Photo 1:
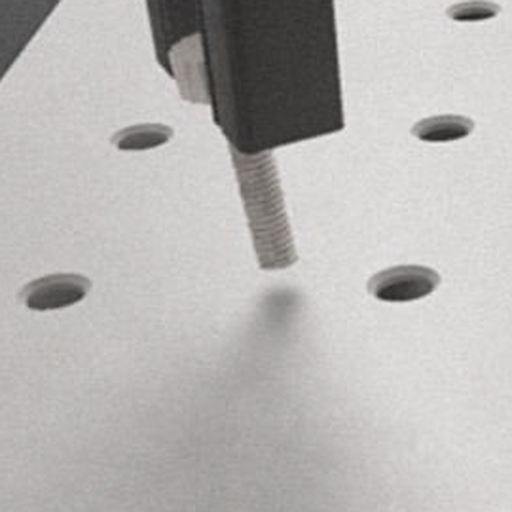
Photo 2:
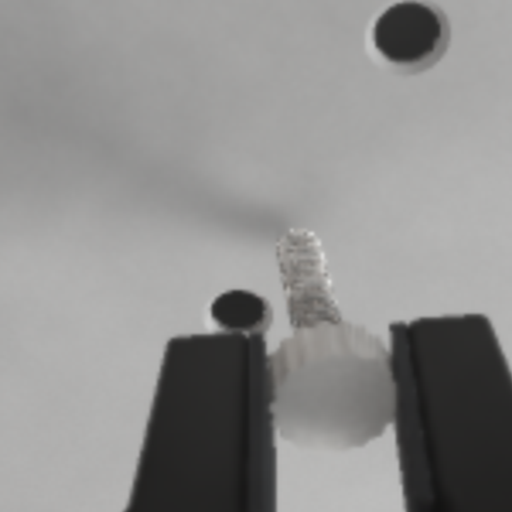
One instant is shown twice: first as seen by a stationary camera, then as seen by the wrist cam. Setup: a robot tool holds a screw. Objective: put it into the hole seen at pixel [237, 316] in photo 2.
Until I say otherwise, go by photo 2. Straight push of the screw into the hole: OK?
No. Tilt the screw's rear end 6° left and 4° away from the camera, pivoting on its tip. Shift the screw 7 mm left and 12 mm away from the camera. Then slide it straight in.

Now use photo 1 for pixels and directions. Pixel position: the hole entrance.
(403, 283)

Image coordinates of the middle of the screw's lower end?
(279, 261)

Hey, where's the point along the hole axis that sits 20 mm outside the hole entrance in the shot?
(384, 120)

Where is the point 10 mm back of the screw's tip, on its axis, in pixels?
(259, 180)

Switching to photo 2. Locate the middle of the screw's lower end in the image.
(298, 247)

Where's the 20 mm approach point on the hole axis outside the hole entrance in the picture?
(235, 441)

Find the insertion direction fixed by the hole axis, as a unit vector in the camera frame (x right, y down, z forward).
[-0.02, -0.64, 0.77]

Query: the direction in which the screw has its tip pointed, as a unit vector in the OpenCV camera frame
[-0.12, -0.59, 0.80]

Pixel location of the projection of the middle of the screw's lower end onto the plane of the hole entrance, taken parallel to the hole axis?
(297, 233)

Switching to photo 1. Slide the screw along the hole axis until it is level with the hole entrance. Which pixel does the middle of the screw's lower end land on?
(282, 281)

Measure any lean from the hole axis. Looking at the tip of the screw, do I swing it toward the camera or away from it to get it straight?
Away

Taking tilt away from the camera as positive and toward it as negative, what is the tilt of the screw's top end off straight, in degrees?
+5°
